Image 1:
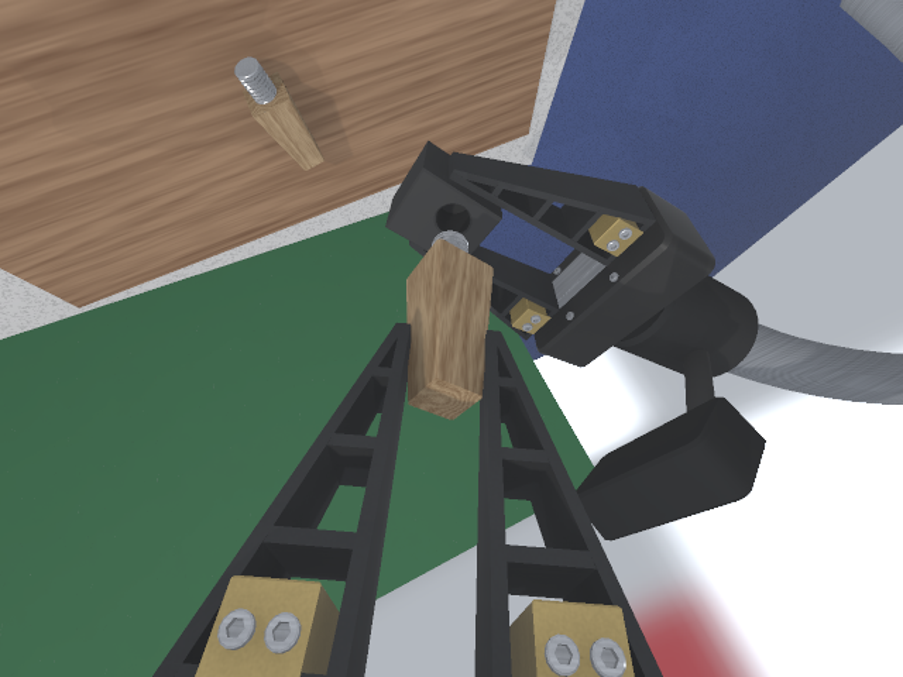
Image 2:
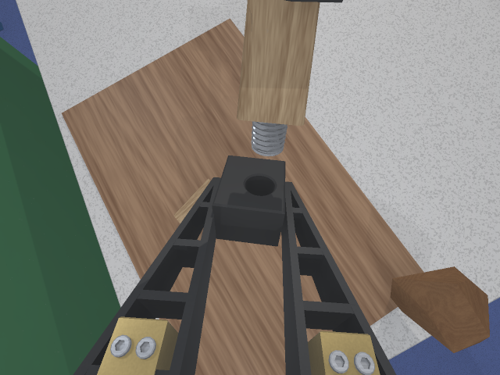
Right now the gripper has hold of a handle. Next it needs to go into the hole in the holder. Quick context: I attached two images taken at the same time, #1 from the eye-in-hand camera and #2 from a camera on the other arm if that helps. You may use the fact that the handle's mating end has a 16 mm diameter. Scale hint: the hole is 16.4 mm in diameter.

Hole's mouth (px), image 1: x=452, y=220
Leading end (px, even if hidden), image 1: x=450, y=245
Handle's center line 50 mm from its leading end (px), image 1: x=447, y=330
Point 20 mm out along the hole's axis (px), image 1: x=451, y=245
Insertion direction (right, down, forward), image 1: [0.05, -0.74, 0.67]
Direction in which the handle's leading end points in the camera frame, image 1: [0.02, -0.75, 0.66]
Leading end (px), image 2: x=267, y=147
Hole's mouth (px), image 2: x=260, y=184
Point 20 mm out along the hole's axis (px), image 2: x=263, y=153
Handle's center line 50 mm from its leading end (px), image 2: x=281, y=20
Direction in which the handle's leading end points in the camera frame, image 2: [-0.04, 0.71, 0.70]
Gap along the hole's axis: 23 mm
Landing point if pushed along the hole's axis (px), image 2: x=263, y=182
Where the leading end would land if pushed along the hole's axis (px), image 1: x=452, y=216

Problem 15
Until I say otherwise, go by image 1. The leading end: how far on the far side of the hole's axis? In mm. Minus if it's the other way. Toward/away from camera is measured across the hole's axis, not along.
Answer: -2

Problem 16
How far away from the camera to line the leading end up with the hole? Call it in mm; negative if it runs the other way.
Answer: 2

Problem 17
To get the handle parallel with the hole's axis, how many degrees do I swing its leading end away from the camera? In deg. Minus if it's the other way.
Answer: 1

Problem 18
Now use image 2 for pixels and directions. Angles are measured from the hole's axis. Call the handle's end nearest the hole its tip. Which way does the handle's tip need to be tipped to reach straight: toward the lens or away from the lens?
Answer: Toward the lens, by 2°.
